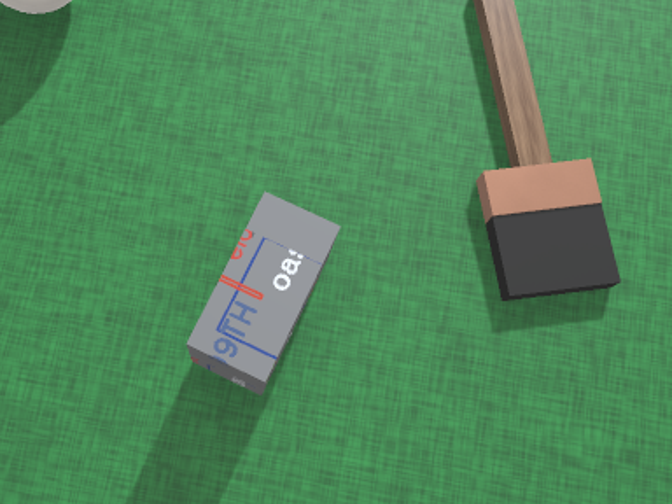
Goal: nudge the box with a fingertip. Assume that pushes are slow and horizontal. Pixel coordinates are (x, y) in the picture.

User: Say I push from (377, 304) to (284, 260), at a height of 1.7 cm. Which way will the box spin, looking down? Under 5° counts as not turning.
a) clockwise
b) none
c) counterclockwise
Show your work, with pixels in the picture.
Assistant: In the picture, it goes mostly left.
The center of mass is at (263, 297). Projected to the push's height, it's at (262, 301).
The push's line passes above the center of mass.
Pushing left, above the center of mass, turns it counterclockwise.
Answer: c
